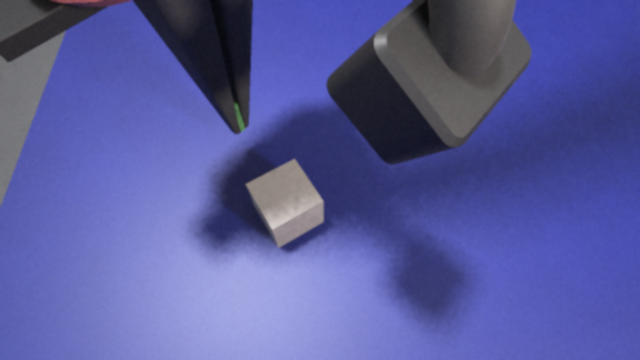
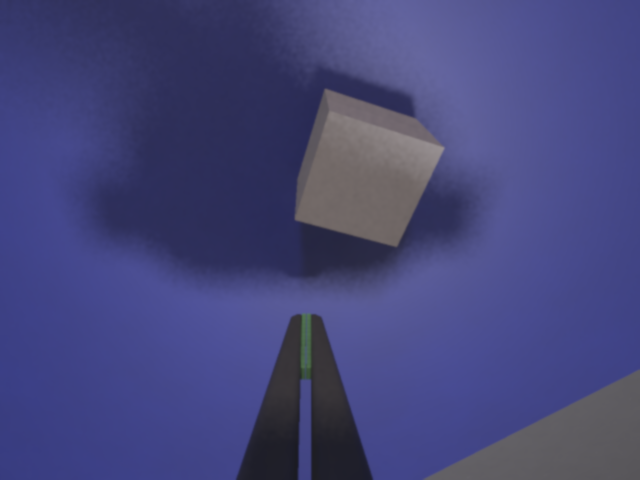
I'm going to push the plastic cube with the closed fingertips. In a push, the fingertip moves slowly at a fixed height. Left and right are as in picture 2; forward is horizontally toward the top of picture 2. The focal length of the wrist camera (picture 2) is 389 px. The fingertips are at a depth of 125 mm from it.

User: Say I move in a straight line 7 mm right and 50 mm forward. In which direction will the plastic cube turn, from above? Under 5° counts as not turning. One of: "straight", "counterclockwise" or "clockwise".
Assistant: clockwise
